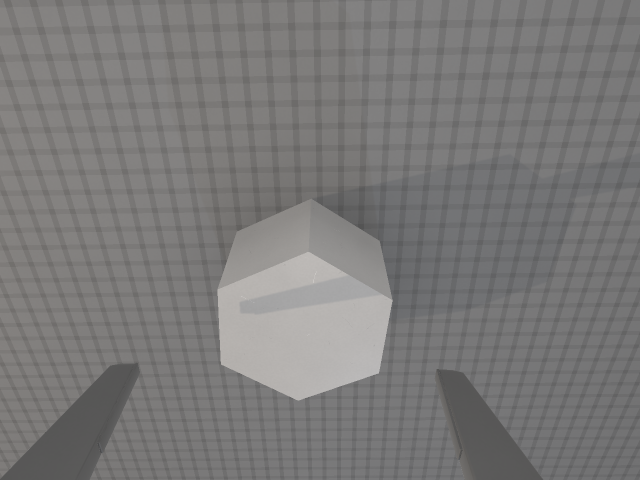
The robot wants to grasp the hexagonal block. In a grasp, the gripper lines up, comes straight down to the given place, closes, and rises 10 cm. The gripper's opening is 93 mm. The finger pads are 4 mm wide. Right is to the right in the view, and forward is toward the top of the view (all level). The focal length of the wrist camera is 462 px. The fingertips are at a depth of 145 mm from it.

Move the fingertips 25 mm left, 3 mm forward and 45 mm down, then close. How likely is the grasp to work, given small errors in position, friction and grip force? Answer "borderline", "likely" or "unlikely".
unlikely

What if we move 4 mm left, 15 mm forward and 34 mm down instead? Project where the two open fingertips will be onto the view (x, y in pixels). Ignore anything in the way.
[153, 268] and [411, 274]

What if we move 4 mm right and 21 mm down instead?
[171, 322] and [433, 328]
